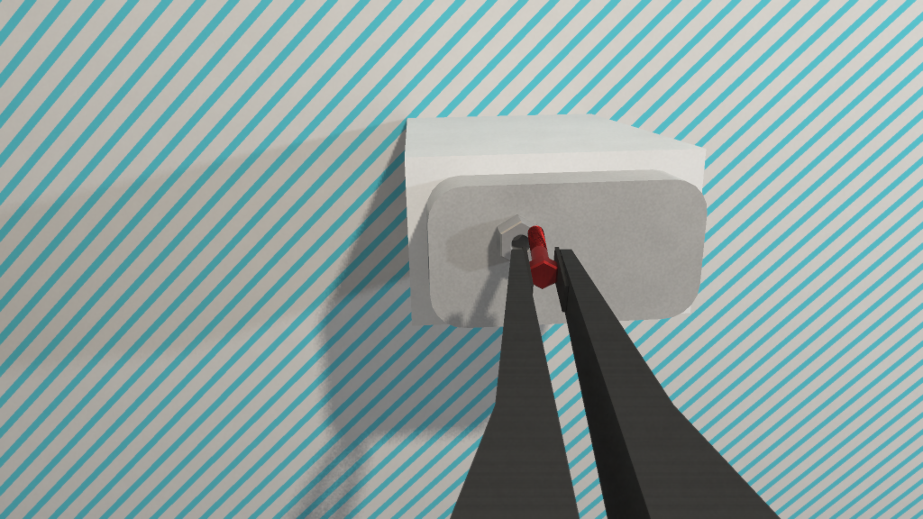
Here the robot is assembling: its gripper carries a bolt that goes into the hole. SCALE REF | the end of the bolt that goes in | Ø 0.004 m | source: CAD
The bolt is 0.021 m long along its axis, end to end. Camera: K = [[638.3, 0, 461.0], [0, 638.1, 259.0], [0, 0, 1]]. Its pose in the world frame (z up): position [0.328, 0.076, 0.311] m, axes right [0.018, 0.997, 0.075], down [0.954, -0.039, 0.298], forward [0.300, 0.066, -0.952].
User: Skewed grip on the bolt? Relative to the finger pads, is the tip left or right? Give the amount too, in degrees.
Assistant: right, 1°
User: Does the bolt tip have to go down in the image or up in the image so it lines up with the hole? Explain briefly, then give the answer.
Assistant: Tip at x=535, y=232, hole at x=521, y=244
Gap along the axis ≈ 10.9 mm
Pushed straight in, it lands at x=527, y=221
Its miss has a component of 22.8 px up in the image
Scale that way ≈ 3.7 px/mm
Offset = 22.8 / 3.7 = 6.2 mm
Final answer: down
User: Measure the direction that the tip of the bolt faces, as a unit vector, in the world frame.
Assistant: [-0.19, 0.10, -0.98]
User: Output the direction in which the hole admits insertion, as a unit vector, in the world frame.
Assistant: [0.00, 0.00, -1.00]
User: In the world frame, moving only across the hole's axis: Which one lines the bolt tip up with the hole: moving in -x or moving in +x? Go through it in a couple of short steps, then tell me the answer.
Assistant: Move right ≈ -1.6 mm, along [0.02, 1.00, 0.00]
Move down in the image ≈ 6.2 mm, along [1.00, -0.02, 0.00]
x: -1.6 × 0.02 + 6.2 × 1.0 = 6.2 mm
Final answer: +x
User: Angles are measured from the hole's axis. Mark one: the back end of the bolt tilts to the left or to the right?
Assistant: left
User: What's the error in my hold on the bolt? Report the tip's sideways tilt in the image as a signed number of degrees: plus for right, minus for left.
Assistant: 6°
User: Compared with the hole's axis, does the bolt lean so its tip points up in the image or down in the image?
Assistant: up
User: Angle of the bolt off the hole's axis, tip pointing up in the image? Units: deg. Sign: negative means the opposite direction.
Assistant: 11
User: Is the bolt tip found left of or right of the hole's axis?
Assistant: right
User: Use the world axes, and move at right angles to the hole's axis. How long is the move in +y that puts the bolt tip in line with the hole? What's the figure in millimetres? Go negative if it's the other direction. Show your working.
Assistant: Move right ≈ -1.6 mm, along [0.02, 1.00, 0.00]
Move down in the image ≈ 6.2 mm, along [1.00, -0.02, 0.00]
y: -1.6 × 1.0 + 6.2 × -0.02 = -1.7 mm
Final answer: -1.7
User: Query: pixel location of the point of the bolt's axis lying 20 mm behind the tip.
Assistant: x=542, y=273
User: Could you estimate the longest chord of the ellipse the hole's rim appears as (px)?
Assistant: 20 px
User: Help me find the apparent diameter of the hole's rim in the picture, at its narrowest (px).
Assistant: 18 px
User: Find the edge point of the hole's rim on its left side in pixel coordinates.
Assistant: x=511, y=244
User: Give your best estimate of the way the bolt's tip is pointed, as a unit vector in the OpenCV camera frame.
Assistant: [0.02, -0.48, 0.88]
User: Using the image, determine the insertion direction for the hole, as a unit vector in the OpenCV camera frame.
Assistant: [-0.07, -0.30, 0.95]
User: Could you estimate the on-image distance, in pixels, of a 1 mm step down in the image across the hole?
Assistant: 3.7
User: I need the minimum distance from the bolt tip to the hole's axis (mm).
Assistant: 6.4 mm
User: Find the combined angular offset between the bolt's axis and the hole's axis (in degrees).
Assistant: 12°
